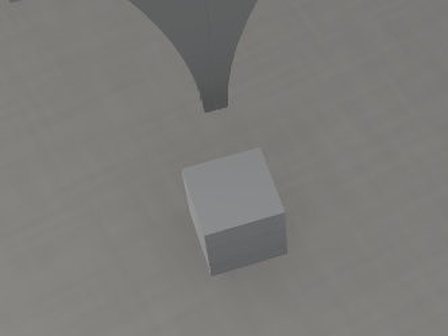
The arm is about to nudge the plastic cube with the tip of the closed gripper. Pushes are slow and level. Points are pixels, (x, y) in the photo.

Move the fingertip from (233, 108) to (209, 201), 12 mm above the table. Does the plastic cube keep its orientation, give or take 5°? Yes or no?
No
